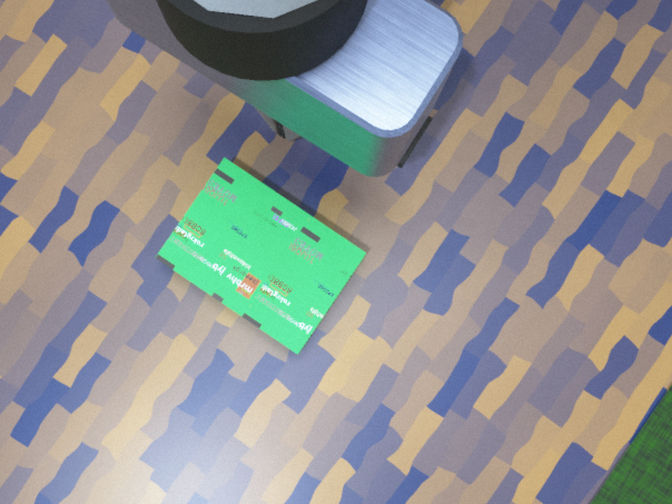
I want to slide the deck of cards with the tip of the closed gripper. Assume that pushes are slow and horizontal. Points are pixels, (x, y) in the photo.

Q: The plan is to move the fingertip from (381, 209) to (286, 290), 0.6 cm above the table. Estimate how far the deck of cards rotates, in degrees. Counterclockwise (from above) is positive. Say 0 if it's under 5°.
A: -28
